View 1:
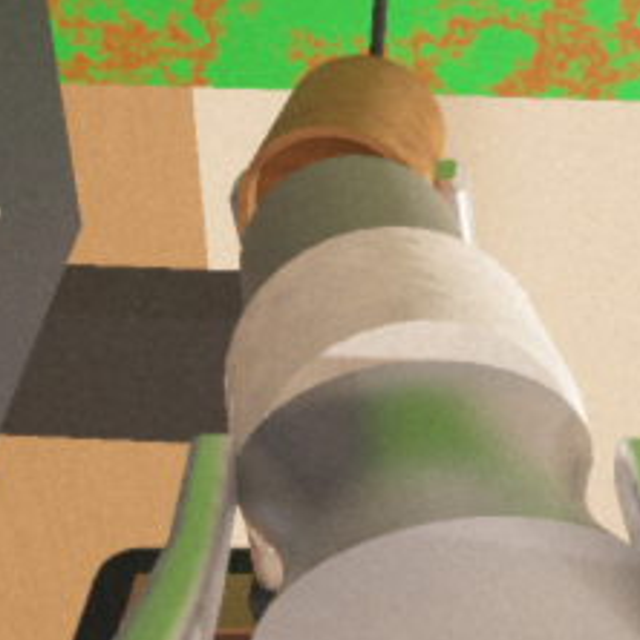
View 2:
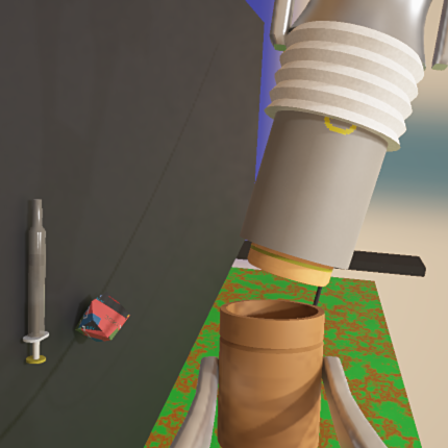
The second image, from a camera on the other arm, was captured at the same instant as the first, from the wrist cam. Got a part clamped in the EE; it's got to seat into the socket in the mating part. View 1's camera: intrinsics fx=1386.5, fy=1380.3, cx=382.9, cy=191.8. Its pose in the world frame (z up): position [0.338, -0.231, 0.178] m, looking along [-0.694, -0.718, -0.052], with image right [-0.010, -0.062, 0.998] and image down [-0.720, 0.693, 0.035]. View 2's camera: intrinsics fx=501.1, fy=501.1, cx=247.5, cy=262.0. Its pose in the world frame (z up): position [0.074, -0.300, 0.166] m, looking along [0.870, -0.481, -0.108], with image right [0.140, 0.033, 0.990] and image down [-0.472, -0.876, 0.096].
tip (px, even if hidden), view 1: (345, 243)
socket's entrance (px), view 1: (331, 216)
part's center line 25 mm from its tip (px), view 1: (368, 318)
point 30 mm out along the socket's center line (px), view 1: (296, 303)
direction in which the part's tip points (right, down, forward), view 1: [-0.14, -0.35, 0.93]
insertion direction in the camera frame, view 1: [0.11, -0.37, 0.92]
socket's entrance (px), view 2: (272, 308)
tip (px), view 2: (286, 273)
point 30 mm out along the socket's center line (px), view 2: (276, 200)
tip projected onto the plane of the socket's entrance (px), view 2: (285, 309)
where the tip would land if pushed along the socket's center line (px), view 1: (355, 216)
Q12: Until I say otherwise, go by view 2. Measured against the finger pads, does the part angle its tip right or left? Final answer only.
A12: left
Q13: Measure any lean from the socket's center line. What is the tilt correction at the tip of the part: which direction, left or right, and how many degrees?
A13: Right, 15°
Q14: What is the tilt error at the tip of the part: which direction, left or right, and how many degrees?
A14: Left, 15°
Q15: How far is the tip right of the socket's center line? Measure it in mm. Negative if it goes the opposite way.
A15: 4
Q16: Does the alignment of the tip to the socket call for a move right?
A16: no
